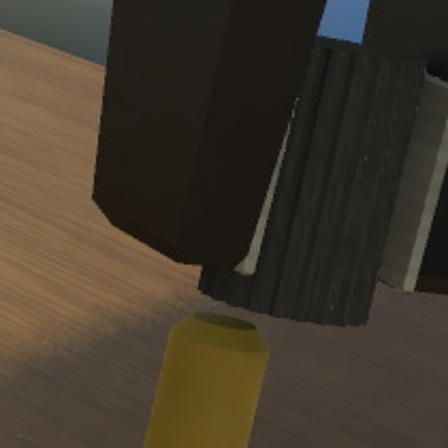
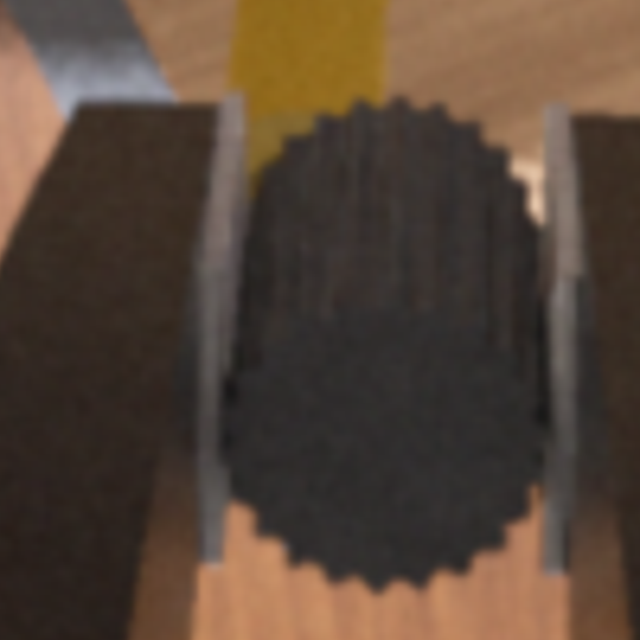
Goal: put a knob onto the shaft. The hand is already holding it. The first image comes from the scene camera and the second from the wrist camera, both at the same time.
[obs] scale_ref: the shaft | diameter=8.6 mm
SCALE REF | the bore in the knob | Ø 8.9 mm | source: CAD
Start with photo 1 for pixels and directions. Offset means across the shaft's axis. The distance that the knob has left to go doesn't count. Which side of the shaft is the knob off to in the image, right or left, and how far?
Right, 4.4 mm

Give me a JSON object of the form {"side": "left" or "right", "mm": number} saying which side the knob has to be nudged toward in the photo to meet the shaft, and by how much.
{"side": "left", "mm": 4.4}

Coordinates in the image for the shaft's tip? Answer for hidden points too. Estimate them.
(224, 321)

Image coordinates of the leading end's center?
(282, 305)

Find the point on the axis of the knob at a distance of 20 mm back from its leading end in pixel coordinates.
(334, 72)

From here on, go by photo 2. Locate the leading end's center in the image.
(392, 230)

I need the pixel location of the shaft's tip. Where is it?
(295, 202)

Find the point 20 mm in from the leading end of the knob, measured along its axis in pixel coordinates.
(385, 422)

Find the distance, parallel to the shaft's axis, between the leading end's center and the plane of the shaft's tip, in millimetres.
2.0 mm

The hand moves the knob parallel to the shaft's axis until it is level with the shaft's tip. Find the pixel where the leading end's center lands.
(393, 212)

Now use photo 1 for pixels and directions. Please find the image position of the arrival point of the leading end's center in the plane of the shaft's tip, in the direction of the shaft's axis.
(276, 327)
